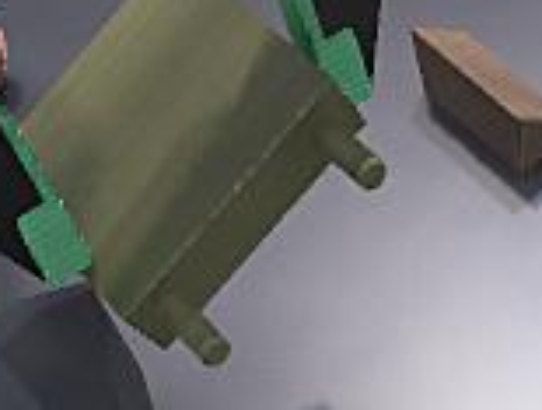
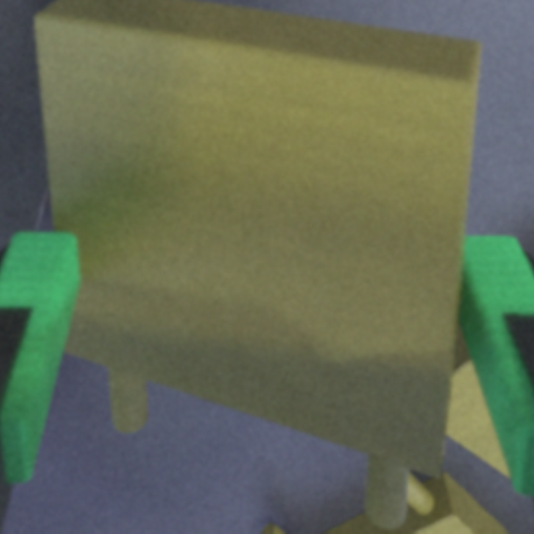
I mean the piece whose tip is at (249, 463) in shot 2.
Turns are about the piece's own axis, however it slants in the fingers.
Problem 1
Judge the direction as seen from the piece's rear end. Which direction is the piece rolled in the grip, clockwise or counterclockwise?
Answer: Clockwise

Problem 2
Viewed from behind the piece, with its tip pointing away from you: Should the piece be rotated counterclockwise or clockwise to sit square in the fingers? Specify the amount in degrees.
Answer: Counterclockwise, 20 deg

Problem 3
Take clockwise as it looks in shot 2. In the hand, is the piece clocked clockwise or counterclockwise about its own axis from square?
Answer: Clockwise

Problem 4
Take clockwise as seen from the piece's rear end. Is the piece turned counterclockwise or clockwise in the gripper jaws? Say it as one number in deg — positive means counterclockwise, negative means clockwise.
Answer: -20
